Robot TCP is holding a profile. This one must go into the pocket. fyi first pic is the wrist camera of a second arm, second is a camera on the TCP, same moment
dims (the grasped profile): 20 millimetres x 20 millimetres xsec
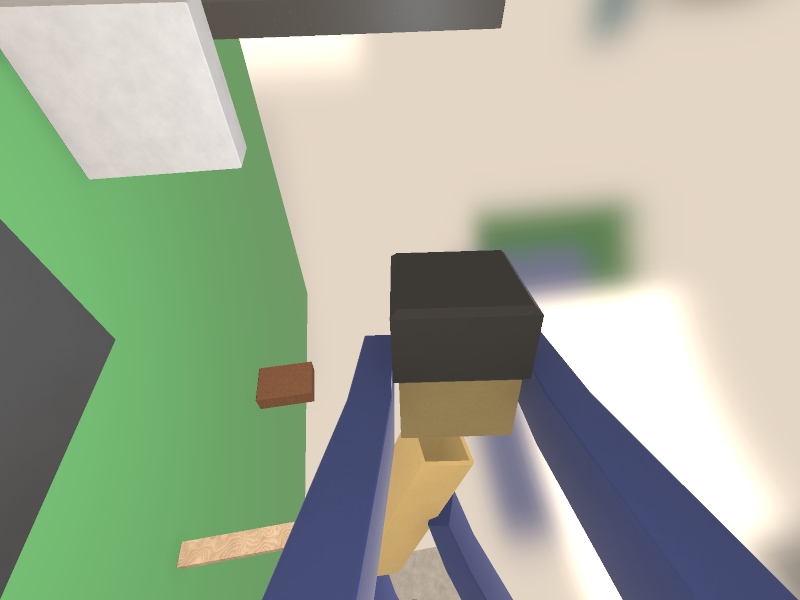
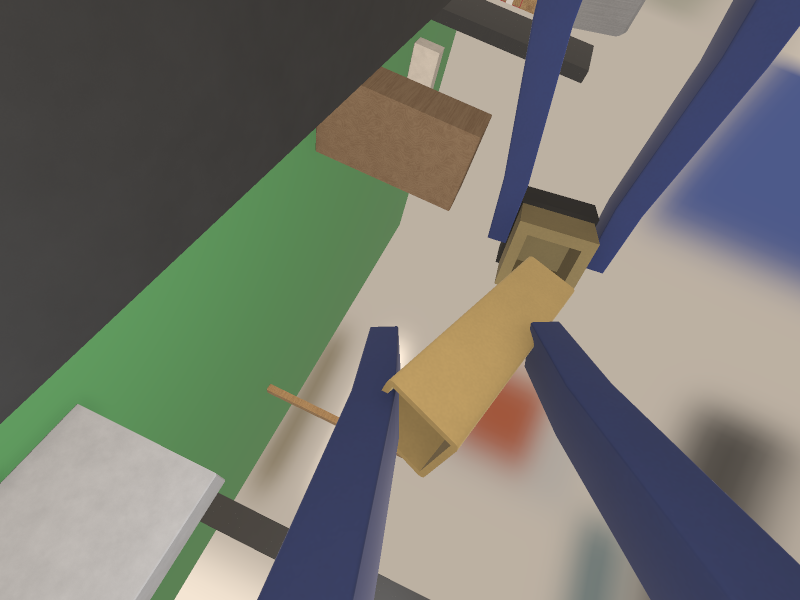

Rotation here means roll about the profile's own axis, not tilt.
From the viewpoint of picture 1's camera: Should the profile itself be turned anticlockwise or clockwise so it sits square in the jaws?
clockwise
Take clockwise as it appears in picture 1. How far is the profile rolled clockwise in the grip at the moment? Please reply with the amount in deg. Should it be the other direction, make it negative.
-28.7
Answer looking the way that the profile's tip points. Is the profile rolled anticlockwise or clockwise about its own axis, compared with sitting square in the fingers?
clockwise
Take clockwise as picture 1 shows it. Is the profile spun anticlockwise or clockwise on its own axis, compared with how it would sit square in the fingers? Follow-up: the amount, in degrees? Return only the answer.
anticlockwise, 28.7°
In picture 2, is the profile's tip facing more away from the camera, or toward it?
away
